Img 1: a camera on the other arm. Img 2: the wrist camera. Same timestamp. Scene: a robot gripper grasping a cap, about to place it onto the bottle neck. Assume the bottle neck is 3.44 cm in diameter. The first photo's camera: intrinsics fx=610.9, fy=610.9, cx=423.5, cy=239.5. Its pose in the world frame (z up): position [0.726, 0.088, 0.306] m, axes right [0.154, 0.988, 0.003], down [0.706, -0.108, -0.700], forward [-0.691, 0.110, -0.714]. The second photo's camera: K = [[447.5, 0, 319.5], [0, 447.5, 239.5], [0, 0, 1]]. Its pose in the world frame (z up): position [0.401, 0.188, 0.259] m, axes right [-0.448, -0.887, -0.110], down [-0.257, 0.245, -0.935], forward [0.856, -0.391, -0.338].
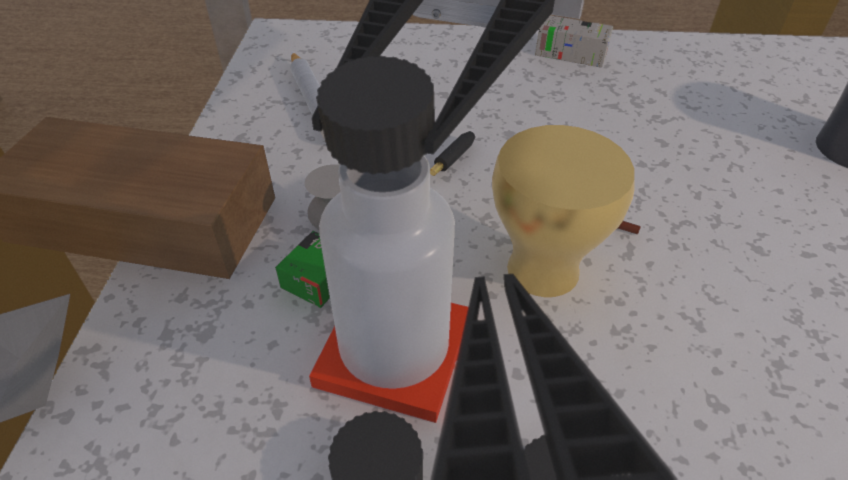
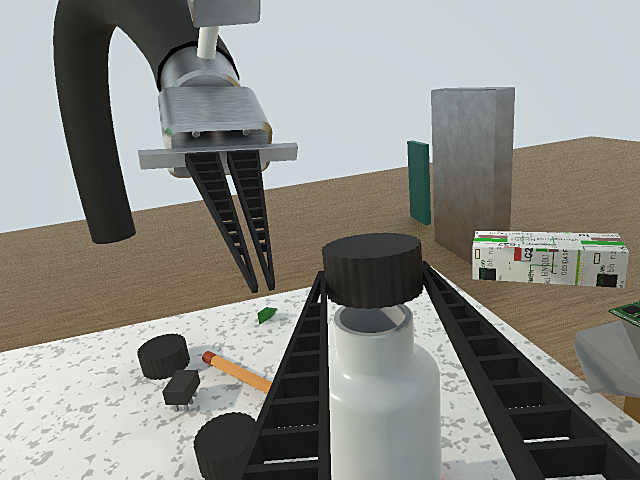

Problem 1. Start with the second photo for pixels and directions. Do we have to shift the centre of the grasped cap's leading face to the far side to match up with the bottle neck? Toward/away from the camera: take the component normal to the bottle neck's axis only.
Yes
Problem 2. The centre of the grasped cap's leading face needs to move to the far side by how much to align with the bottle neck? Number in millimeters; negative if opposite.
+2.1
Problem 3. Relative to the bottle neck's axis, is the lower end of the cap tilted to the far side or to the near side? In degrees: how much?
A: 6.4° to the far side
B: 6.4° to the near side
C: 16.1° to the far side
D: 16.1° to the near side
B
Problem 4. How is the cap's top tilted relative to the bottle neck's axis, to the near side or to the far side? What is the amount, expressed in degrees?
Far side, 6.4°
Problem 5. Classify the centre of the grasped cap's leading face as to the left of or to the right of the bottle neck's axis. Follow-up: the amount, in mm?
Right, 1.8 mm
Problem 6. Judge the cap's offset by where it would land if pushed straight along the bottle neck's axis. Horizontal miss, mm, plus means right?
1.8 mm
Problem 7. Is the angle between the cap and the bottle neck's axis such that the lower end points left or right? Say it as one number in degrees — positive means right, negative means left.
+0.4
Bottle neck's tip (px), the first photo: (384, 167)
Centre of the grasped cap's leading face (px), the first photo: (380, 134)
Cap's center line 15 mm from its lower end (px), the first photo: (376, 101)
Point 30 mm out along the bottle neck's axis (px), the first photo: (380, 98)
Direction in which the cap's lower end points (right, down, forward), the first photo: [0.03, 0.62, 0.78]
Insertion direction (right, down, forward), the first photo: [0.00, 0.70, 0.71]
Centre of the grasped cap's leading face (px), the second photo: (374, 290)
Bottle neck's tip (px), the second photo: (372, 315)
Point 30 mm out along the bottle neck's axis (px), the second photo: (366, 250)
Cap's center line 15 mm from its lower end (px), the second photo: (371, 255)
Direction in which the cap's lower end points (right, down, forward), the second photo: [0.11, 0.97, 0.23]
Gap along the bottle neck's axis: 12.9 mm
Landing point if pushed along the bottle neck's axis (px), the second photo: (376, 317)
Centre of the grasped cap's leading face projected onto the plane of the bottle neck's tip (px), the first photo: (382, 163)
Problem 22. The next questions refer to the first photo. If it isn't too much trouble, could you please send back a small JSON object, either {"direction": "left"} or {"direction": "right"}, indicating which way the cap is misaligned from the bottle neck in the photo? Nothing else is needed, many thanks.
{"direction": "left"}
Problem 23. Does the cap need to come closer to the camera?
Yes.
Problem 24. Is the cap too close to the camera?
No.
